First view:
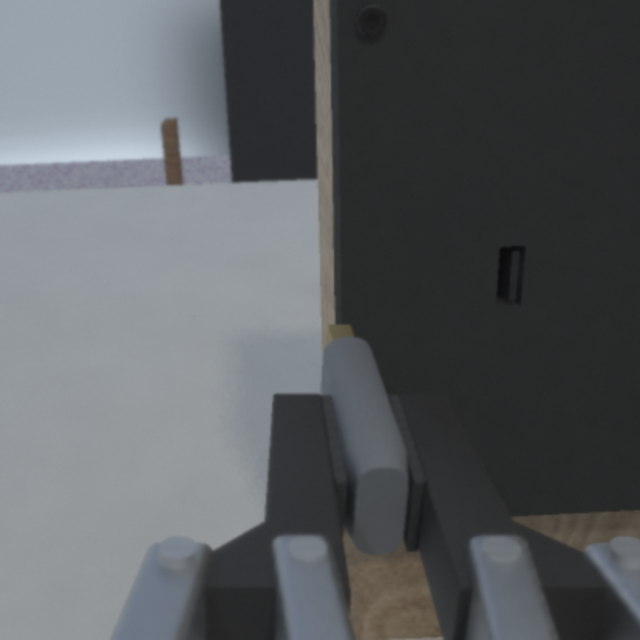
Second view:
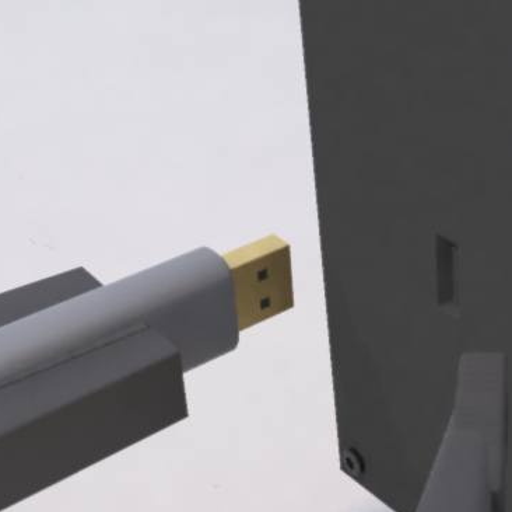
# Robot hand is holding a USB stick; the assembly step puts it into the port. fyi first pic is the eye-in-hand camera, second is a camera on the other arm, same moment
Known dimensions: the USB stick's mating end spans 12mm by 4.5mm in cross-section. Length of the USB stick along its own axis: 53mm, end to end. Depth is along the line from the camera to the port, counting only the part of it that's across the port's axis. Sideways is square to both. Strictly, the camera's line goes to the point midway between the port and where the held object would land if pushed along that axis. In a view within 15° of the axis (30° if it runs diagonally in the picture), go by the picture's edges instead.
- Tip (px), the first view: [337, 353]
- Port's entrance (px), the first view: [510, 277]
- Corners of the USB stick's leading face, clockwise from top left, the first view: [326, 324], [351, 324], [347, 382], [324, 382]
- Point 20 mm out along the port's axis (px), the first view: [539, 317]
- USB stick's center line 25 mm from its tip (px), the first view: [354, 416]
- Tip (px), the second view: [284, 270]
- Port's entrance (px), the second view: [447, 277]
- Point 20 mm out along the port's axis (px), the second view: [333, 327]
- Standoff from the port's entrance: 6 mm
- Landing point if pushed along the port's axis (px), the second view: [316, 257]
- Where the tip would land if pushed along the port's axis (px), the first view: [334, 340]
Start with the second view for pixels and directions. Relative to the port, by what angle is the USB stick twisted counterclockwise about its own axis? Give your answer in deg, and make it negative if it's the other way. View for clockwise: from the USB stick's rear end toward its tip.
-3.6
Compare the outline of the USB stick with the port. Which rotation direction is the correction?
Counterclockwise
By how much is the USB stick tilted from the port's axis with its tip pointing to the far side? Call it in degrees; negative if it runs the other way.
+1.1
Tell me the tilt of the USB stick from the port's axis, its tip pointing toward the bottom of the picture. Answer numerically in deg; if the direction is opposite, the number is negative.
-1.2
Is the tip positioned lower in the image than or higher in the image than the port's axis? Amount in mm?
10 mm higher
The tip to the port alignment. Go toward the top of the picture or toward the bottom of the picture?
Down
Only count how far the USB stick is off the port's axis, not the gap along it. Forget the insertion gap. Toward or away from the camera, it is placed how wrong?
Too far away from the camera
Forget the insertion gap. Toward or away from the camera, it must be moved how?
Toward the camera
